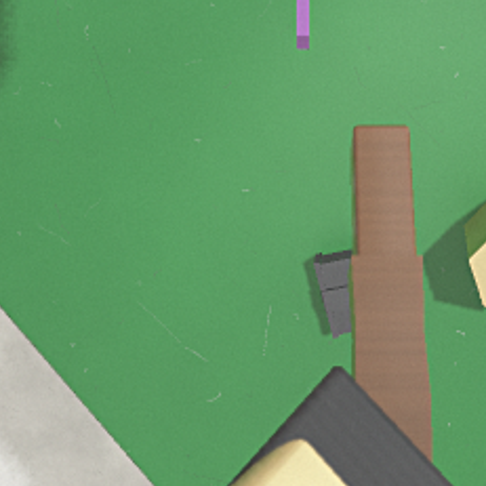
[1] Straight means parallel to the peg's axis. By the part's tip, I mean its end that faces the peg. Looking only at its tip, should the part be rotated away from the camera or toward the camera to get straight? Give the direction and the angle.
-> Toward the camera, 3°
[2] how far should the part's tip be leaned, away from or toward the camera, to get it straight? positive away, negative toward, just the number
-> -3°
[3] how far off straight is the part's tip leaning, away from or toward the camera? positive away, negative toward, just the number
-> +3°
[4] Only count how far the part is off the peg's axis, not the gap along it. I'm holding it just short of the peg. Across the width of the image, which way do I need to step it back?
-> To the left.
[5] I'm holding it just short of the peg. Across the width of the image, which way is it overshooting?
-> To the right.
